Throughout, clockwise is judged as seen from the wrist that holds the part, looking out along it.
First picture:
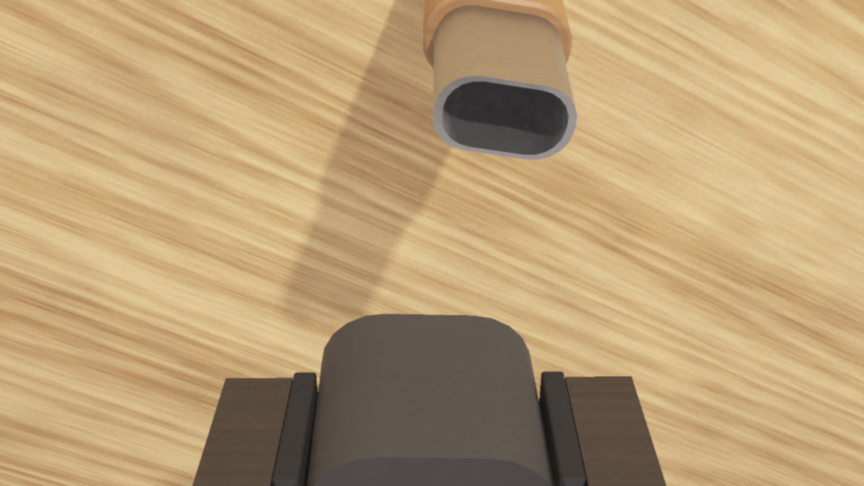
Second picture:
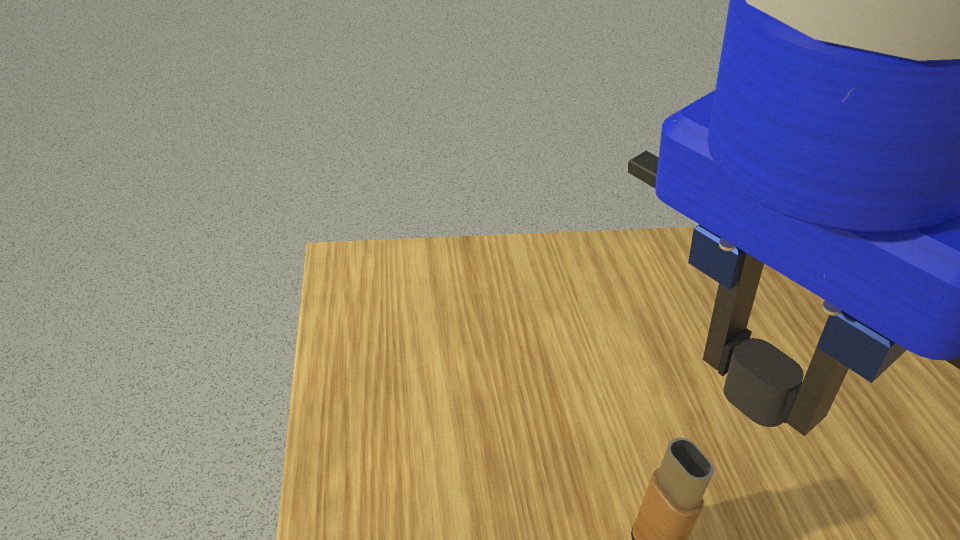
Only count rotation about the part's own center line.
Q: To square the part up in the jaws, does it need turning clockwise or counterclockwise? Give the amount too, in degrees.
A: 3° counterclockwise
